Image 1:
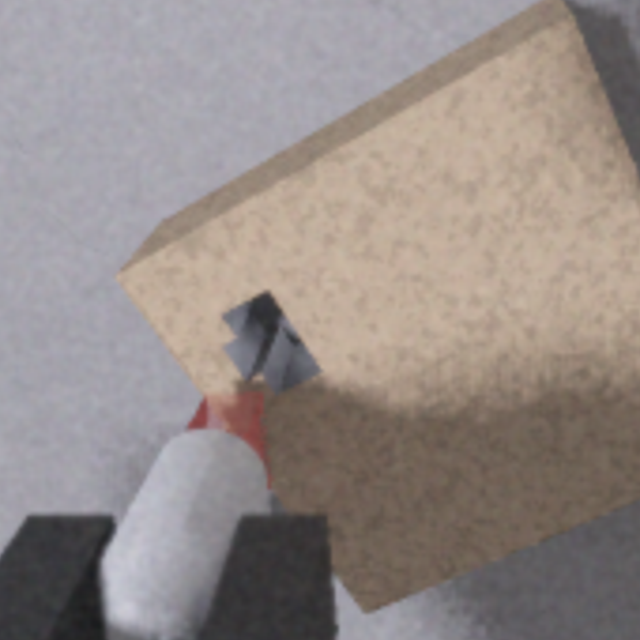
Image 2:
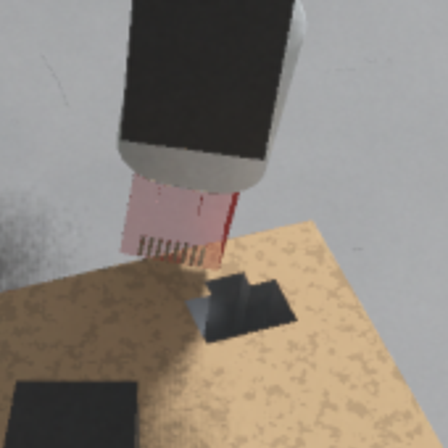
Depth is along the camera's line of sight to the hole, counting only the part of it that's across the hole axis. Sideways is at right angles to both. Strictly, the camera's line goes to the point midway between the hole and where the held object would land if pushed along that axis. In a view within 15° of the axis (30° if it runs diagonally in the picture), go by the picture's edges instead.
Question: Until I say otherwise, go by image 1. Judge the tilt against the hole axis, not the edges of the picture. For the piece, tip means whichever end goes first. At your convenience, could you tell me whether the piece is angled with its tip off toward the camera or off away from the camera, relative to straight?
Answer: Away
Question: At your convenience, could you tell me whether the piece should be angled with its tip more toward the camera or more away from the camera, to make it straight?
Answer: Toward
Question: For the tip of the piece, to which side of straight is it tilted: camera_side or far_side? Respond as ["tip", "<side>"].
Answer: ["tip", "far_side"]
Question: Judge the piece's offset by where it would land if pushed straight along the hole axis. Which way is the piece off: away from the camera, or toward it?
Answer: away
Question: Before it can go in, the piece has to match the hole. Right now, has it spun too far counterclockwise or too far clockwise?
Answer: clockwise
